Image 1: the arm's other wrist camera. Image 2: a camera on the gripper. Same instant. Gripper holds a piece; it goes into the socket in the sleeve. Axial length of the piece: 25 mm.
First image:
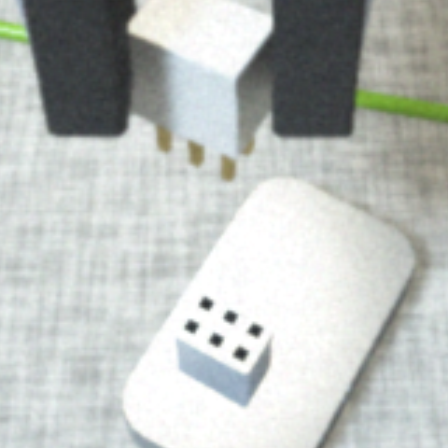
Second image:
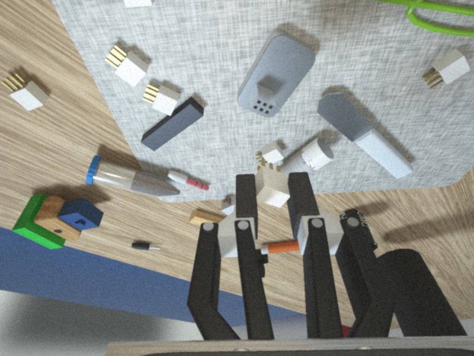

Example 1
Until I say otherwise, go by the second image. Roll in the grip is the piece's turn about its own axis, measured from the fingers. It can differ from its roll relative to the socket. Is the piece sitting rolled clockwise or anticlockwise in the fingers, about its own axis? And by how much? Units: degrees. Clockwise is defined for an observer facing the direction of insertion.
clockwise, 28°

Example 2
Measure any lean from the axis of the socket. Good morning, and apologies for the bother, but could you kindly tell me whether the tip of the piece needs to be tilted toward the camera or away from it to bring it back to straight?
Toward

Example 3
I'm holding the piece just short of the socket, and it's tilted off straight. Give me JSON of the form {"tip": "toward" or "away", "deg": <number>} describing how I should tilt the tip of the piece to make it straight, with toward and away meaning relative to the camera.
{"tip": "toward", "deg": 7}

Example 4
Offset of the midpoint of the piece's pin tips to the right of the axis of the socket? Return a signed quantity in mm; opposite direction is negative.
-1.8

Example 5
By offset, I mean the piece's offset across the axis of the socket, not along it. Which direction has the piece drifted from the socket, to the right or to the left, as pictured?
It has drifted to the left.

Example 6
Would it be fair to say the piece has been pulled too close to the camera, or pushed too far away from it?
pulled

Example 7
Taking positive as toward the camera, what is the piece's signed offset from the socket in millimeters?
+1.4 mm
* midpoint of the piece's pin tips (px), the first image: (206, 149)
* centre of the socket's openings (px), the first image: (223, 328)
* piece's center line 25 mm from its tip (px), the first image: (200, 25)
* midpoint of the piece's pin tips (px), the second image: (268, 166)
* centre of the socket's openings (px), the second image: (263, 107)
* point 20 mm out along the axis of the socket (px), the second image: (265, 124)
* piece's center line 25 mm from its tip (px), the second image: (272, 197)
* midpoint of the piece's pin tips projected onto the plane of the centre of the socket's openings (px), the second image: (260, 106)
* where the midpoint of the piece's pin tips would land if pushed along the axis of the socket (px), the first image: (212, 322)
